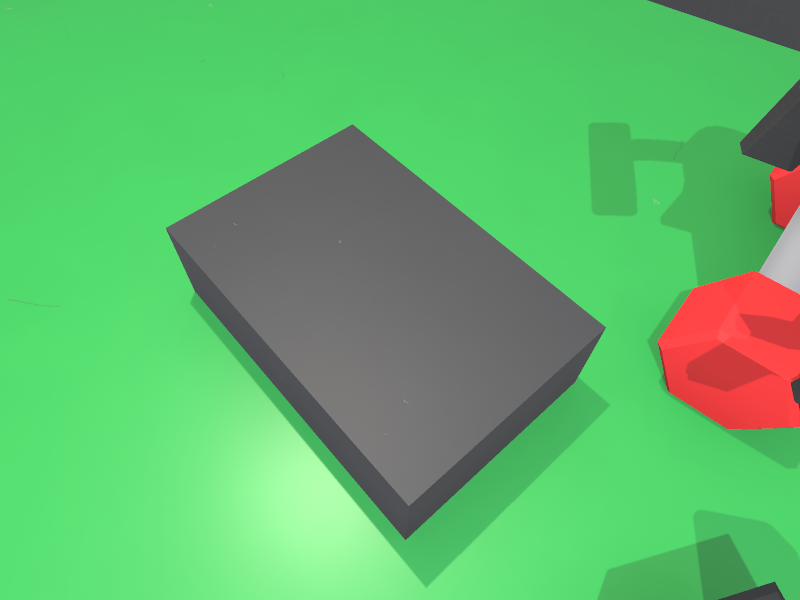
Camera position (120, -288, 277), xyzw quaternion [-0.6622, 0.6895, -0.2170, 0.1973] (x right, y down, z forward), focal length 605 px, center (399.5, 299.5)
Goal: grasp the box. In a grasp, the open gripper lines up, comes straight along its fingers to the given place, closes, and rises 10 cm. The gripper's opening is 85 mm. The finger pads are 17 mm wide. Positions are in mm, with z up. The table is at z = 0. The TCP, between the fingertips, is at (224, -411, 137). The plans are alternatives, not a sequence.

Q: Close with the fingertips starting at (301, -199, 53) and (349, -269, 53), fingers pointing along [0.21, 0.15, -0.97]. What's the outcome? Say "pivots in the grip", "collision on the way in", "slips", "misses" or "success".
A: collision on the way in

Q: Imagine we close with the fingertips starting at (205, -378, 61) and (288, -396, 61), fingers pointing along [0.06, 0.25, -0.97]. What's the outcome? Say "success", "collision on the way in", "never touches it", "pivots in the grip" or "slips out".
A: never touches it
